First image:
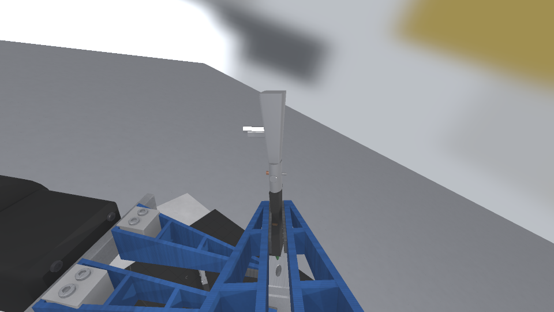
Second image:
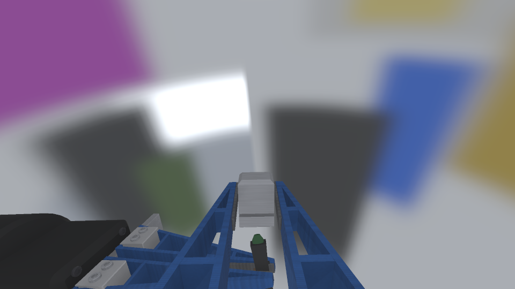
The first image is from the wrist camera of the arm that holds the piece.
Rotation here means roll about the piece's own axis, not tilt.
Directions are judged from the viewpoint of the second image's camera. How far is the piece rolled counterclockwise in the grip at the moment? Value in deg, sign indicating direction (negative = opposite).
12
